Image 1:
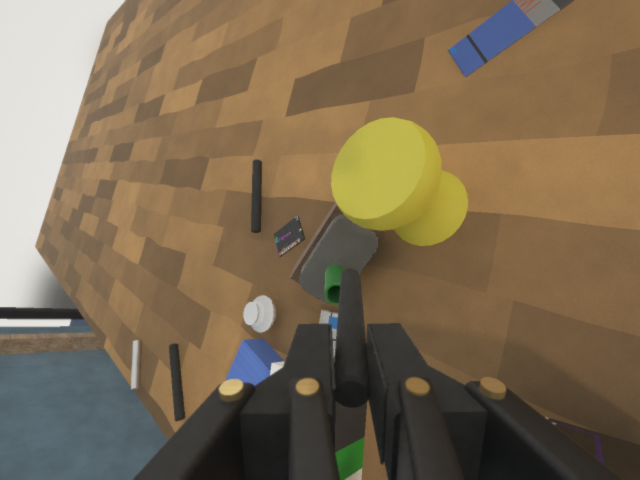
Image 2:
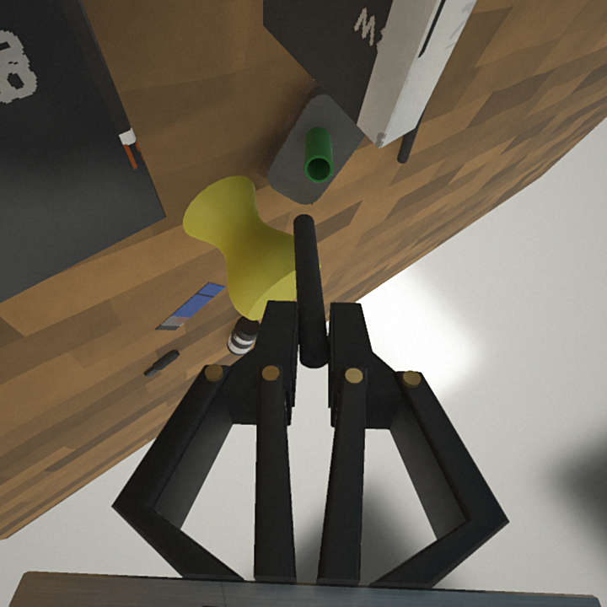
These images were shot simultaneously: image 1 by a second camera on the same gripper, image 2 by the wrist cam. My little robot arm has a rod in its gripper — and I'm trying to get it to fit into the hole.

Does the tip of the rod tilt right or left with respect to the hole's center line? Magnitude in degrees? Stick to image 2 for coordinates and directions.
Left, 3.7°
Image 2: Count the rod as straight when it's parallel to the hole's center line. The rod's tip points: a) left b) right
a
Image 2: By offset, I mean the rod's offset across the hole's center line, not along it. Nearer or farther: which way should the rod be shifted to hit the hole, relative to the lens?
Nearer
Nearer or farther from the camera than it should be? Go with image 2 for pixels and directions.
farther
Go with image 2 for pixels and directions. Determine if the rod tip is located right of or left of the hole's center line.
Left
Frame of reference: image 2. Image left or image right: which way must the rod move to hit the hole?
Image right
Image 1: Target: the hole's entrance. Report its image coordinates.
[336, 294]
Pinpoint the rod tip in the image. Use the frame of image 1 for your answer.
[350, 277]
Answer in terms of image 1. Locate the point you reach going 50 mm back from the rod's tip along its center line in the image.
[350, 332]
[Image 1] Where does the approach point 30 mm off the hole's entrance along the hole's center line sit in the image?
[337, 321]
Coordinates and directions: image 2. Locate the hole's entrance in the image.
[318, 169]
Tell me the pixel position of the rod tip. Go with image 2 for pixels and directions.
[303, 222]
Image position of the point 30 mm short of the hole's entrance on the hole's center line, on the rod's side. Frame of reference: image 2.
[319, 204]
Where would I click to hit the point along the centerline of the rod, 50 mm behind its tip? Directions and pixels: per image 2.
[309, 298]
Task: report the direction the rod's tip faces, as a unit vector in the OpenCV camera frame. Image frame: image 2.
[-0.05, -0.70, 0.71]
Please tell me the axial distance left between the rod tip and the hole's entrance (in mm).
17 mm
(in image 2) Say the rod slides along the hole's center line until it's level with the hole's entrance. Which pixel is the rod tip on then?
[304, 202]
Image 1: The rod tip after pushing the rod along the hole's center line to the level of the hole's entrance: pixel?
[348, 265]
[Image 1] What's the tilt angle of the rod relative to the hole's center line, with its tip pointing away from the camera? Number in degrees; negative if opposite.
-0.1
